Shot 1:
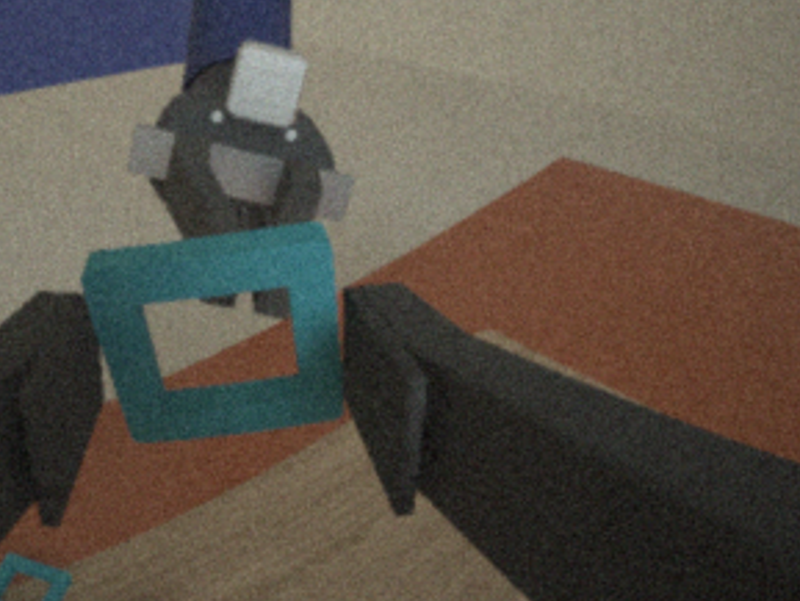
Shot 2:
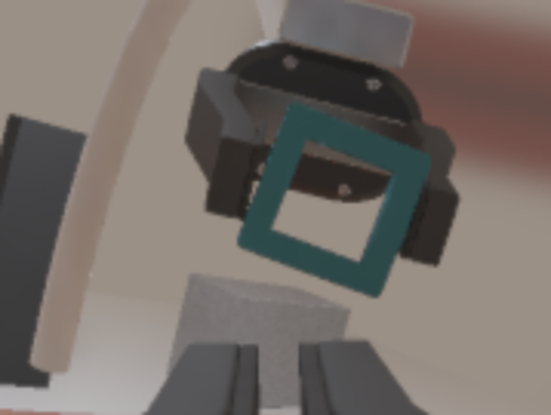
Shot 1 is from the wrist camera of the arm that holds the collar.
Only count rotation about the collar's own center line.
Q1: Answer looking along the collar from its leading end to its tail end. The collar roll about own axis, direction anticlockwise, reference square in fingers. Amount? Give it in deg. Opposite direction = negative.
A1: -7

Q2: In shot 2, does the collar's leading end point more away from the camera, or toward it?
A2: Toward
